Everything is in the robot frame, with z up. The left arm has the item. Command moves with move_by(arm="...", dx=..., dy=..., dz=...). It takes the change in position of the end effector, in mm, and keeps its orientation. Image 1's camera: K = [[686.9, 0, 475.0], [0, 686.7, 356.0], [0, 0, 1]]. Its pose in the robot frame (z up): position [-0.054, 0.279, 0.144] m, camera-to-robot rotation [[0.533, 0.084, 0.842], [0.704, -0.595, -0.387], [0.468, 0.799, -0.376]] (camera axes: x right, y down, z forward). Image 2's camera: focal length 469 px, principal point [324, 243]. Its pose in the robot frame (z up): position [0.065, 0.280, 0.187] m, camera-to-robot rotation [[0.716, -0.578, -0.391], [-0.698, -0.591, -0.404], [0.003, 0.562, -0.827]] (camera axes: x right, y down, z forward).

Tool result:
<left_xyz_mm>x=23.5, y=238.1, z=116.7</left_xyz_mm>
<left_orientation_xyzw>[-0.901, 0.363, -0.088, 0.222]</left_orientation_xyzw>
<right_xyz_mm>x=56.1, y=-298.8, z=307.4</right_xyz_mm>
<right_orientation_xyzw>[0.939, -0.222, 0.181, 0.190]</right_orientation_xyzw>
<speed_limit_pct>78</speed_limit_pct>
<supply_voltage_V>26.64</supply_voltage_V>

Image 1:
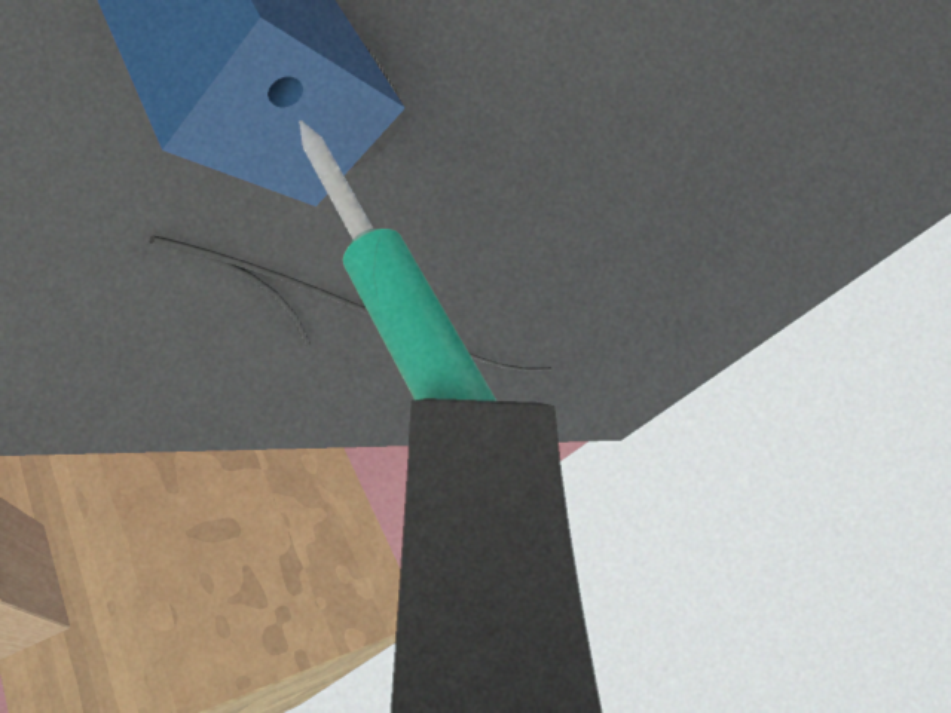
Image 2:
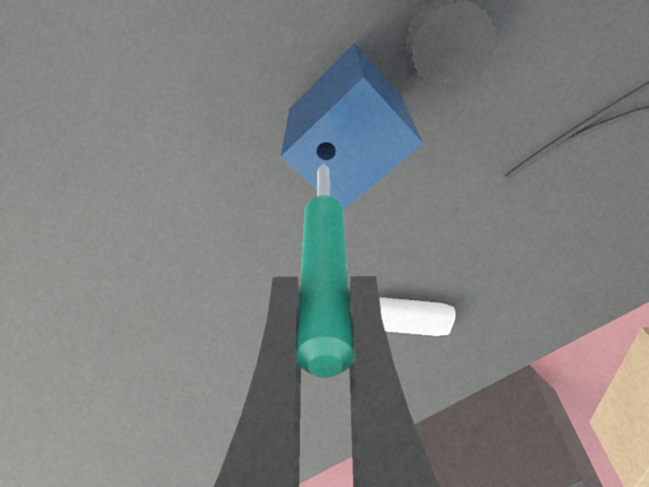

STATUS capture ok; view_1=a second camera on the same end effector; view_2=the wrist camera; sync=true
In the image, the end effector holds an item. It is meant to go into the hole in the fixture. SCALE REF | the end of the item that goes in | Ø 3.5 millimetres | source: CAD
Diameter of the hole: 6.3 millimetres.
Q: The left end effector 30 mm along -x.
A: move_by(arm="left", dx=-30.0, dy=0.0, dz=0.0)

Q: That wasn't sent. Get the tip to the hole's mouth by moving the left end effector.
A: move_by(arm="left", dx=0.9, dy=-0.3, dz=-8.4)
